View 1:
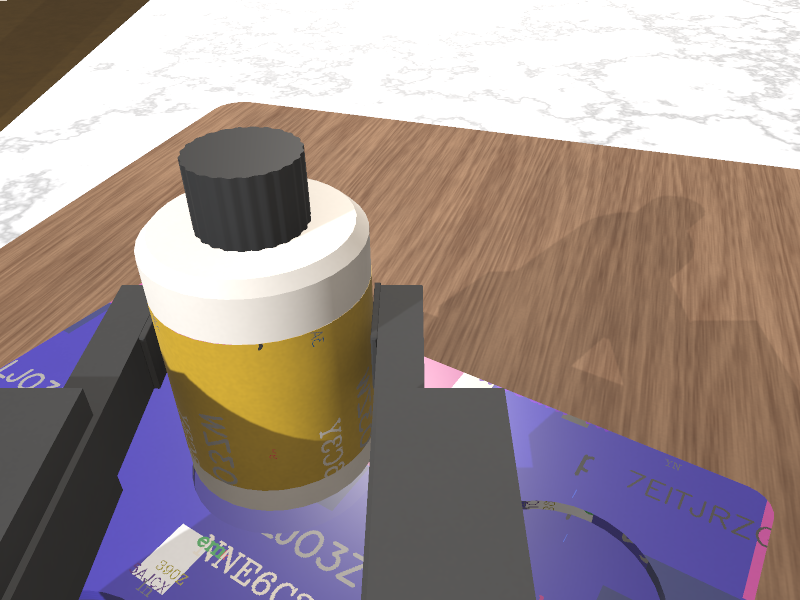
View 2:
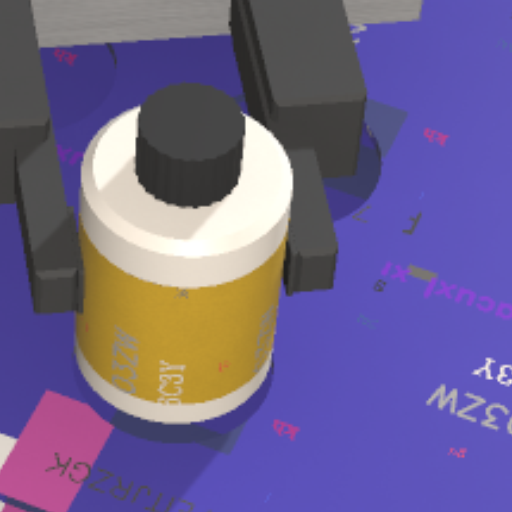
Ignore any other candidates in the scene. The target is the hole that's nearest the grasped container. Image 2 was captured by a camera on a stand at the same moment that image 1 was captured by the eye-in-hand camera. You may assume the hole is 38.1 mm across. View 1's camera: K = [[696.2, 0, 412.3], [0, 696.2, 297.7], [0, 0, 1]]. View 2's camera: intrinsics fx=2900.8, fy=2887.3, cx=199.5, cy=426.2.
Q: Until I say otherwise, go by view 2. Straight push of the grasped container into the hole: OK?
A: Yes. It's lined up and straight, so push it straight in.
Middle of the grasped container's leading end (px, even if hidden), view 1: [287, 440]
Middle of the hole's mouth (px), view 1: [287, 454]
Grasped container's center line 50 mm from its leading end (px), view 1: [253, 226]
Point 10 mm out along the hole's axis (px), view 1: [282, 419]
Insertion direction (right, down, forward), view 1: [0.00, 0.81, 0.58]
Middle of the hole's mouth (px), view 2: [173, 362]
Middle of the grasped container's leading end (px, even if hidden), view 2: [172, 351]
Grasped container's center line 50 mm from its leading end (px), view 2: [187, 172]
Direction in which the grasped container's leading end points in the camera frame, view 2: [-0.06, 0.60, 0.79]
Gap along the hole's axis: 3.8 mm
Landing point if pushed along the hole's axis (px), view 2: [171, 363]
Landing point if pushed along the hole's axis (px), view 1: [289, 453]
